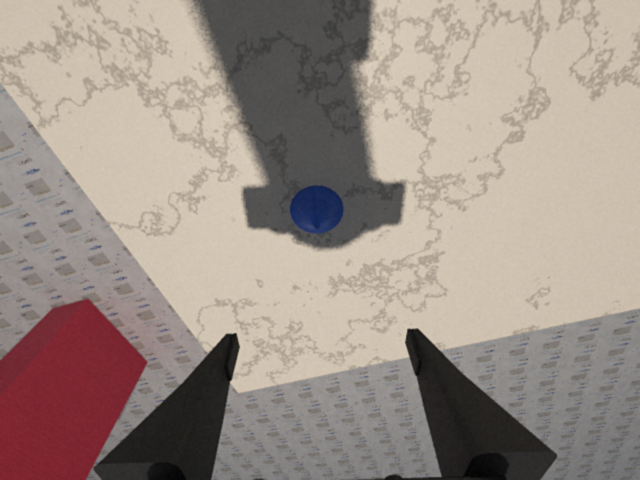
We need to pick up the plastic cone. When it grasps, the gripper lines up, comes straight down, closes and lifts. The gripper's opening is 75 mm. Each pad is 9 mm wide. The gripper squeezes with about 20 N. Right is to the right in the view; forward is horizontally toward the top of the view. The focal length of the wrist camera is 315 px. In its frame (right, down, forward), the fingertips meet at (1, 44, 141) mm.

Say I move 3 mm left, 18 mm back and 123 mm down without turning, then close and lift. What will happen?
It slips out as the fingers close.
